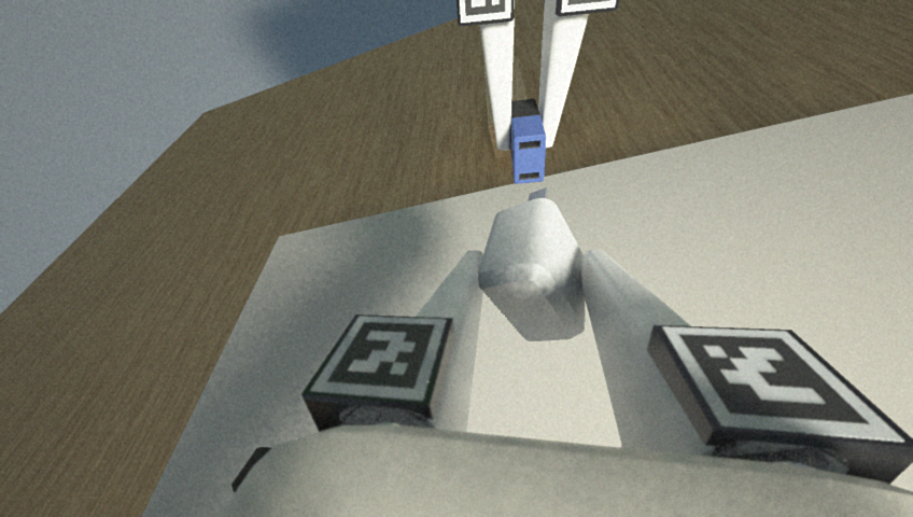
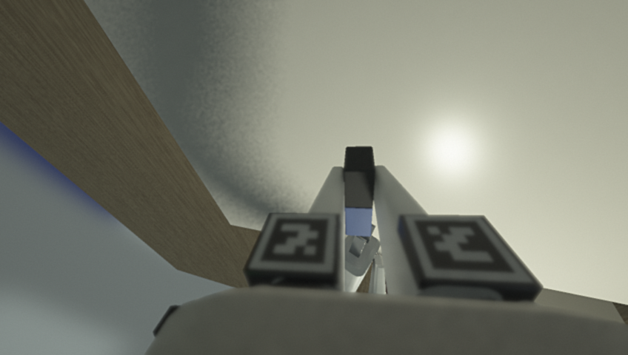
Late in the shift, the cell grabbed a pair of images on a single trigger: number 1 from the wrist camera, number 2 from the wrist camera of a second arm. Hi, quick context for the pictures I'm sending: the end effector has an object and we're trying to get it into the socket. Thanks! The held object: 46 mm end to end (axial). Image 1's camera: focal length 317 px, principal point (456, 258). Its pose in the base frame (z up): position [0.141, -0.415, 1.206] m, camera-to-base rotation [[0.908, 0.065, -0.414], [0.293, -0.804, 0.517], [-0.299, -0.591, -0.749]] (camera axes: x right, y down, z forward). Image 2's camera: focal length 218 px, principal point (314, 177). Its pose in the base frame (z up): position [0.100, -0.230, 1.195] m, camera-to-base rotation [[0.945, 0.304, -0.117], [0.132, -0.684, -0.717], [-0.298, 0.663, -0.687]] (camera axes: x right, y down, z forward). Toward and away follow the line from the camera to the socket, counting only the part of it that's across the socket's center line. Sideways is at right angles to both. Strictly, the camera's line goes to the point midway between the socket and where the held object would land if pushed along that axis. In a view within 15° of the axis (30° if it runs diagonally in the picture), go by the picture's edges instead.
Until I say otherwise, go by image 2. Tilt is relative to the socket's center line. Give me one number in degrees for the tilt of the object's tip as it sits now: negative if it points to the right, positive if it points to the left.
-12.8°
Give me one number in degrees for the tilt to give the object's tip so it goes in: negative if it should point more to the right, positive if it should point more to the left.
+12.8°
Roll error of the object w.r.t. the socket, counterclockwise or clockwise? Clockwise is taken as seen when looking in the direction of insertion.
counterclockwise
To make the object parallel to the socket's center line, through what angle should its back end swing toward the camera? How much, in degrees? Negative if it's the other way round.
1.0
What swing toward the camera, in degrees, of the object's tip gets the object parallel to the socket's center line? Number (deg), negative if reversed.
-1.0
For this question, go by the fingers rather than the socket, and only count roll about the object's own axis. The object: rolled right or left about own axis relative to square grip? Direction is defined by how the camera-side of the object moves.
left
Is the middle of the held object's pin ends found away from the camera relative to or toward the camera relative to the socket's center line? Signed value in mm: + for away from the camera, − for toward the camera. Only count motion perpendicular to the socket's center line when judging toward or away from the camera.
8.8
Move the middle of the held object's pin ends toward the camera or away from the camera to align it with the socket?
toward
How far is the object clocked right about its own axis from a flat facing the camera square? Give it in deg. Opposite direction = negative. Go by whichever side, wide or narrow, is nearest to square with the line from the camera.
-8.7
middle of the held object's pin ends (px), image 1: (546, 205)
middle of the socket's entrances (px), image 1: (529, 161)
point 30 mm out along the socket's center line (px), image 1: (538, 210)
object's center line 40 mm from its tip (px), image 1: (532, 295)
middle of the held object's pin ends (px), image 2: (365, 230)
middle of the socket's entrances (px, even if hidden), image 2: (357, 220)
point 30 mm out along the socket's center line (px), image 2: (357, 258)
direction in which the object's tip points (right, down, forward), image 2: [0.11, -0.78, -0.62]
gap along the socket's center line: 16.3 mm
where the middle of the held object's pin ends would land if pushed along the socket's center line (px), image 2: (367, 208)
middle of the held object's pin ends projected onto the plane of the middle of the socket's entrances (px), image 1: (541, 180)
